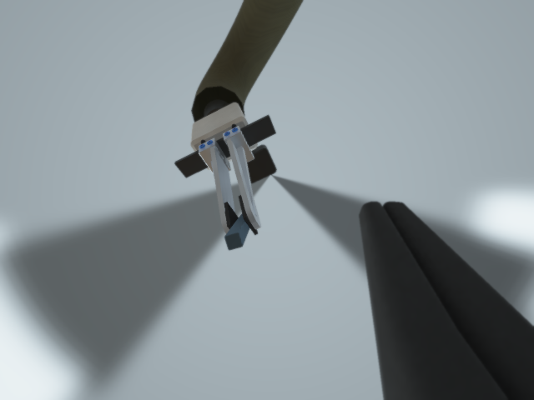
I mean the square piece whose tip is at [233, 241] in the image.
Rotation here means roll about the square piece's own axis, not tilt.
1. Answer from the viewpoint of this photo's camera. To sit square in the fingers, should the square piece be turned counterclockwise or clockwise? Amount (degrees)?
10° counterclockwise
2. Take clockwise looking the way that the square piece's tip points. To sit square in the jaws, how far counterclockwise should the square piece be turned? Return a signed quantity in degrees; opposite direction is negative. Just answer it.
-10
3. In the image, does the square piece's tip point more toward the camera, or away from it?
Toward
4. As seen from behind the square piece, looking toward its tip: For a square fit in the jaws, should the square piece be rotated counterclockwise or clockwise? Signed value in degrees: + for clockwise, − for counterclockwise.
+10
